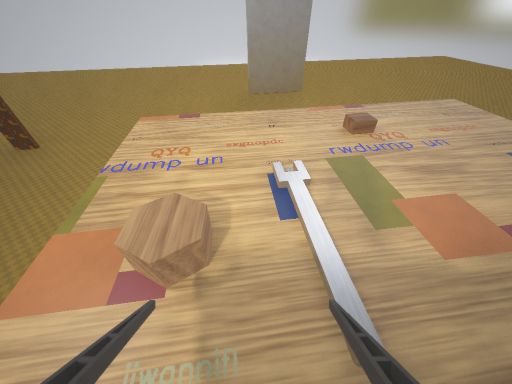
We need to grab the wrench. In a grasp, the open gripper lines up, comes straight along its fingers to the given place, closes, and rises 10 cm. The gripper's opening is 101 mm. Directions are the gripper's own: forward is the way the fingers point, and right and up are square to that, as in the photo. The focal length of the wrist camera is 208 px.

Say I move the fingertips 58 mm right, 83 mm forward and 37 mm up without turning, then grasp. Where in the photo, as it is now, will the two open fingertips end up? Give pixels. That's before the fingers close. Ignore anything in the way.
(255, 218) and (359, 217)

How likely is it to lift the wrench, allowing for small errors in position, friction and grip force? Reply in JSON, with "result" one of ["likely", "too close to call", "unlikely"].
{"result": "too close to call"}

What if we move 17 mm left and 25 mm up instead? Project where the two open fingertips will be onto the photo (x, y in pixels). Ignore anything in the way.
(126, 261) and (299, 260)

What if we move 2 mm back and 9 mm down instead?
(153, 321) and (330, 321)
